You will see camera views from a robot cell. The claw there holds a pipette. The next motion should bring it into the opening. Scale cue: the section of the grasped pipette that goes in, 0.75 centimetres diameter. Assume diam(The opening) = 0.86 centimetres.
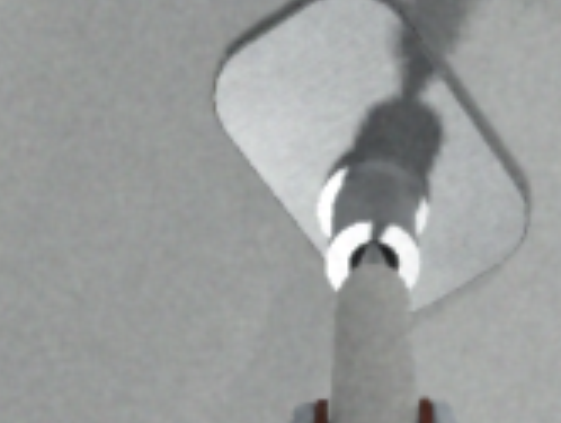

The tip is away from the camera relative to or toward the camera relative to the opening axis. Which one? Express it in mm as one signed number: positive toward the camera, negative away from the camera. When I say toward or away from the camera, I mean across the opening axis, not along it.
3.4
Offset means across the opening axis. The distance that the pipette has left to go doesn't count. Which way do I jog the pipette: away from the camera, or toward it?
away
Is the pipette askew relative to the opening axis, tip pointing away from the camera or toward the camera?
Away
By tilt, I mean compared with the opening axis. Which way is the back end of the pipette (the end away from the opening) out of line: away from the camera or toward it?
Toward it
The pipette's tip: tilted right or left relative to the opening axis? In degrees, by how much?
0°
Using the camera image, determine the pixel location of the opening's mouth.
(373, 263)
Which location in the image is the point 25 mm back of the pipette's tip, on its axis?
(373, 312)
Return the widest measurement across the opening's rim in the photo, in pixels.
53
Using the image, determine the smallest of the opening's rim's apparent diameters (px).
47
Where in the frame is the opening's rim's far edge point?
(373, 287)
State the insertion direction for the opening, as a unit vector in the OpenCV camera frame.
[-0.03, -0.34, 0.94]
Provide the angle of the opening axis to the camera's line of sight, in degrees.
28
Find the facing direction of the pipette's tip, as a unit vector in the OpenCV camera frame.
[-0.04, -0.26, 0.97]
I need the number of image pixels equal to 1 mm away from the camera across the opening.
5.5
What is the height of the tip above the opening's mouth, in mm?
0.2
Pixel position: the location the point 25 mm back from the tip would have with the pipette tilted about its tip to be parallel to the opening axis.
(373, 326)
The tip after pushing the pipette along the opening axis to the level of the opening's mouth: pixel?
(372, 245)
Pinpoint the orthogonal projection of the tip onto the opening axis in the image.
(373, 264)
